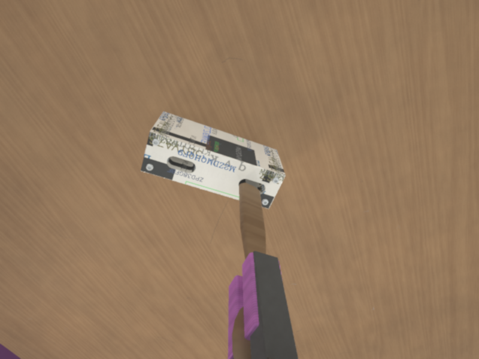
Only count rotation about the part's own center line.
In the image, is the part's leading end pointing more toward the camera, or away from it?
away
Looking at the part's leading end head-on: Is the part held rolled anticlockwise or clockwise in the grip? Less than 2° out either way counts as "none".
anticlockwise
